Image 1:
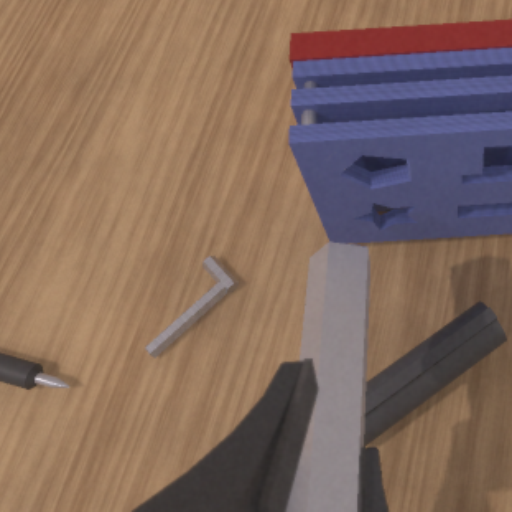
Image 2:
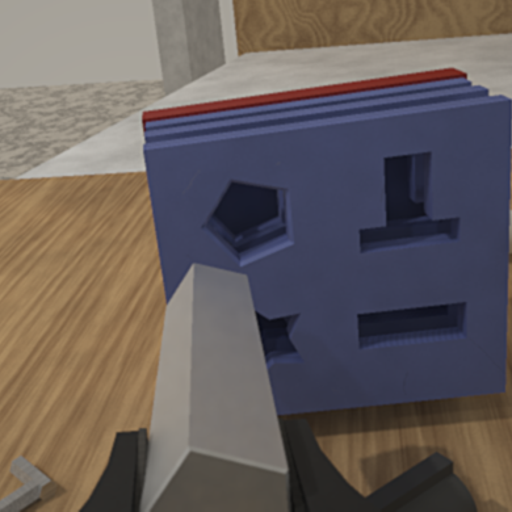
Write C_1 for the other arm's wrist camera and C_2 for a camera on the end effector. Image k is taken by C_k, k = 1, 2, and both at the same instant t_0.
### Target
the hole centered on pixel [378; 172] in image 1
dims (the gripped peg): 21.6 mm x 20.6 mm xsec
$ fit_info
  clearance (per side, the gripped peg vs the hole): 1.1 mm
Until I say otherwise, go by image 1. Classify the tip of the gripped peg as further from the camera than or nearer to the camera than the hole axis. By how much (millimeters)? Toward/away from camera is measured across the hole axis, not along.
further, 11.1 mm

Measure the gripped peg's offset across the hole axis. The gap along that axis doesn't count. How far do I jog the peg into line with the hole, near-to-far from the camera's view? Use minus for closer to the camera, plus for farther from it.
-11.1 mm

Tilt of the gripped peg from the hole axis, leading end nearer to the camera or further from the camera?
further

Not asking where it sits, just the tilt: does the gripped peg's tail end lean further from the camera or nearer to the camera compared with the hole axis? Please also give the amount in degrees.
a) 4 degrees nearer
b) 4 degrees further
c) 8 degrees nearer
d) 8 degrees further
c

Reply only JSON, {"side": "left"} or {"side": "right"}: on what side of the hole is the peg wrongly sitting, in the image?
{"side": "left"}

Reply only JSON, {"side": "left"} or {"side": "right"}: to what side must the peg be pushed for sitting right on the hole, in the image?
{"side": "right"}

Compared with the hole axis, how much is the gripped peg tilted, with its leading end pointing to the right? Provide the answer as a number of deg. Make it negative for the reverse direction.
3

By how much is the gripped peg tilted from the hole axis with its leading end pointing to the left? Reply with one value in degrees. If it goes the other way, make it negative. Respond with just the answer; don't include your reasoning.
-3

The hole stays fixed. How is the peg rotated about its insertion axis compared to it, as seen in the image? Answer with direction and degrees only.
clockwise 2 degrees

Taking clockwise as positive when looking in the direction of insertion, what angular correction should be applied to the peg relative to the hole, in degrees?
-2°
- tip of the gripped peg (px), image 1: (342, 256)
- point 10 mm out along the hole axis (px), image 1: (379, 198)
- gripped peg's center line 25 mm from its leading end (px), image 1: (338, 325)
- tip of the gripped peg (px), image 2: (211, 302)
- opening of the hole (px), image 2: (250, 222)
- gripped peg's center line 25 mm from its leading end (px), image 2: (213, 342)
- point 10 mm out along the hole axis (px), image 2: (255, 235)
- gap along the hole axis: 26.4 mm
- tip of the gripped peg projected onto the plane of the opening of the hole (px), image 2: (205, 259)
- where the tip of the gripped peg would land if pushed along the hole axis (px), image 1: (343, 186)

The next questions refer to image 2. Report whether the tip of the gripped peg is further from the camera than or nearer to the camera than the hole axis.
further

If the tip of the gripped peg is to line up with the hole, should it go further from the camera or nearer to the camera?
nearer
